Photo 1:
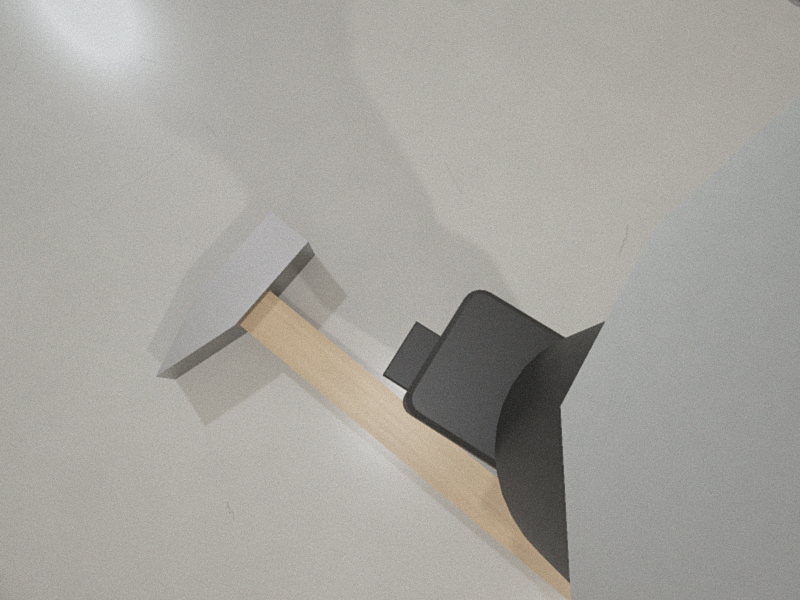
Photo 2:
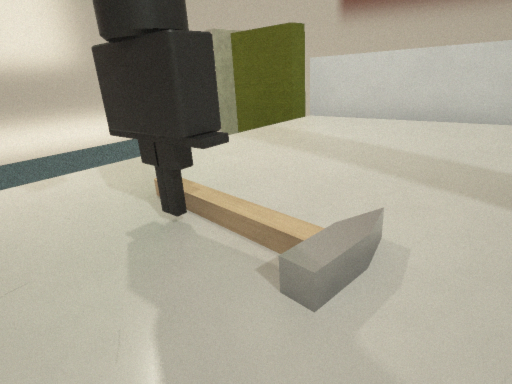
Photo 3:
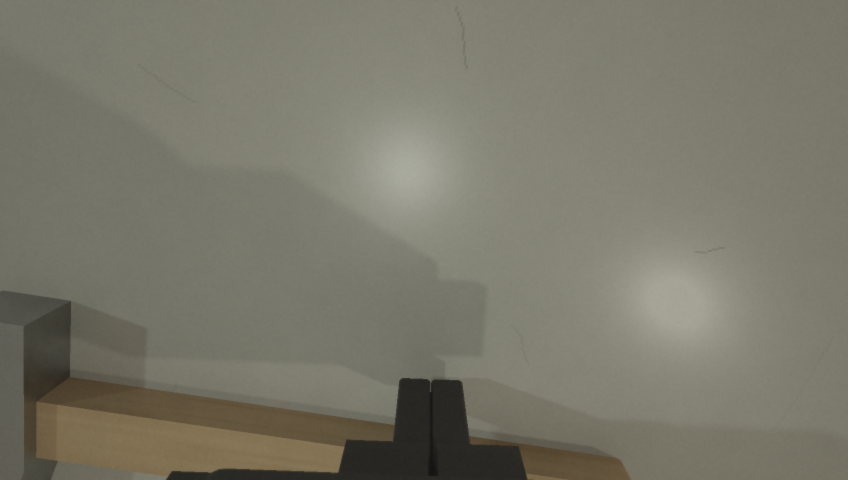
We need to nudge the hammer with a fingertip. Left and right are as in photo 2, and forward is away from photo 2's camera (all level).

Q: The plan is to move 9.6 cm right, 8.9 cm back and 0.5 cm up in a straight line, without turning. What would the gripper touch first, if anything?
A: The hammer
